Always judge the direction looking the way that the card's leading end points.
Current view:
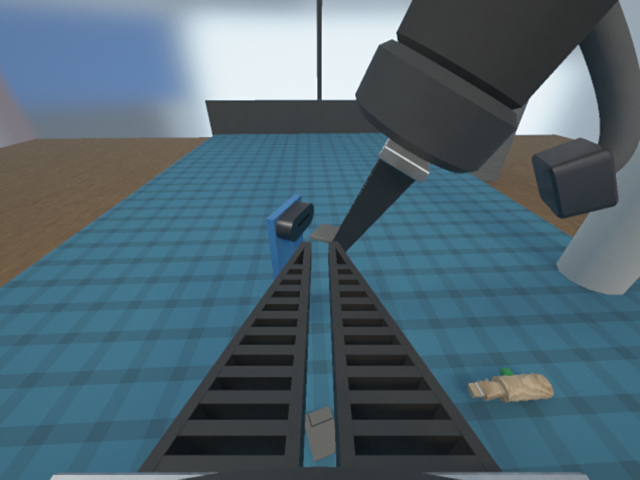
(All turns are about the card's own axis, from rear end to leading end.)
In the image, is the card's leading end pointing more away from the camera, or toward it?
away
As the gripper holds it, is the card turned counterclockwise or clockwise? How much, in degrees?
0°
